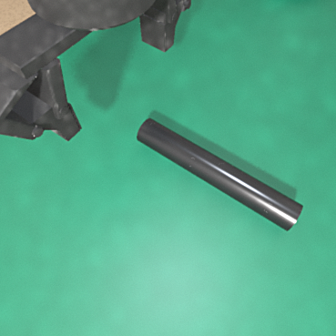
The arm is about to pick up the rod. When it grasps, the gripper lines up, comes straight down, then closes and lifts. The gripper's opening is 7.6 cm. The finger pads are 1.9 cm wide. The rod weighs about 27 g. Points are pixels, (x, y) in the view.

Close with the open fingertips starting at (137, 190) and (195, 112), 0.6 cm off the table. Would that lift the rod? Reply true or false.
true
